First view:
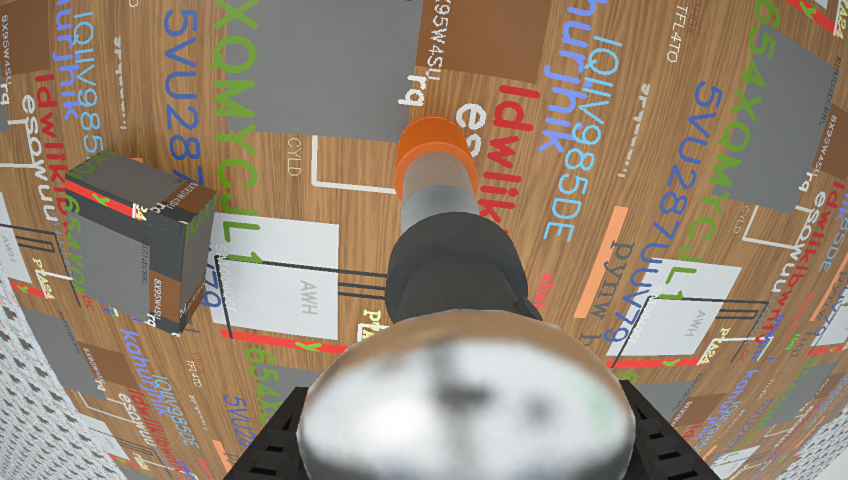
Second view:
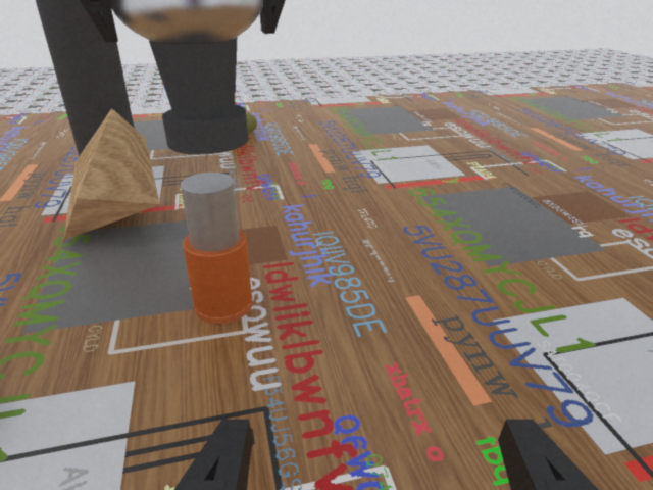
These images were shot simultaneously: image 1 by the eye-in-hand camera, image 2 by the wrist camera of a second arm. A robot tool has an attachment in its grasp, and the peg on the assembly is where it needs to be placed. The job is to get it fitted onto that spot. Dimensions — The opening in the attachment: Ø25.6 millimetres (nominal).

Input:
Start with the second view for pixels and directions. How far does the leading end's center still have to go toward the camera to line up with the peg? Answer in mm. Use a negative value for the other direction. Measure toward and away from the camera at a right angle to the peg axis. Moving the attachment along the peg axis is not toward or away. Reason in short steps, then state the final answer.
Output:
The second view: leading end at [208, 141], peg at [207, 182]
The first view: leading end at [453, 270], peg at [440, 221]
Let g be the gap along the axis, d the offset away from the second view's camera, and s the offset to the right in the second view
s ≈ 3.1 mm
In the second view it looks 17.8 mm out along the axis: 0.92 g + 0.39 d = 17.8
In the first view it looks 13.6 mm out along the axis: 0.46 g - 0.86 d + 0.19 s = 13.6
Solving: g = 21.0 mm, d = -3.9 mm
Answer: -3.9
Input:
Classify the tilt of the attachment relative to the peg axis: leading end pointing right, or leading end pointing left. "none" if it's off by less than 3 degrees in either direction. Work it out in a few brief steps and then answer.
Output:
Leading end at [208, 141]
50 mm back along its center line: [190, 17]
If it were straight, that would be at [192, 17]
The difference has a component of 2.1 px left
At about 2.64 px/mm, that's 2.1 / 2.64 = 0.8 mm
Its rear end leans asin(0.8 / 50) = 1° that way, so its leading end points right
Answer: none
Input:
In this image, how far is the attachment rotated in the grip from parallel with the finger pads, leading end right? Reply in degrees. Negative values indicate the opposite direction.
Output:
0
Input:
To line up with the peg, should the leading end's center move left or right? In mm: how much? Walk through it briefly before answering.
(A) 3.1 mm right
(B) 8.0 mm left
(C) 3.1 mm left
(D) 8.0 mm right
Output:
Leading end at [208, 141], peg at [207, 182]
Gap along the axis ≈ 20.9 mm
Pushed straight on, it lands at [214, 184]
Its miss has a component of 6.8 px right
Scale that way ≈ 2.17 px/mm
Offset = 6.8 / 2.17 = 3.1 mm
Answer: C
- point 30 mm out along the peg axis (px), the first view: [446, 277]
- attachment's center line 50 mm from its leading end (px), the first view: [469, 423]
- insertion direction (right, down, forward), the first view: [-0.01, -0.50, 0.87]
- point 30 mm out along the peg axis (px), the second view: [198, 119]
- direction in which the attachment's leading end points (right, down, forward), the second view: [0.01, 0.86, 0.51]
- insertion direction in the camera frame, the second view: [-0.01, 0.85, 0.52]
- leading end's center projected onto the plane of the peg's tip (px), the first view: [448, 232]
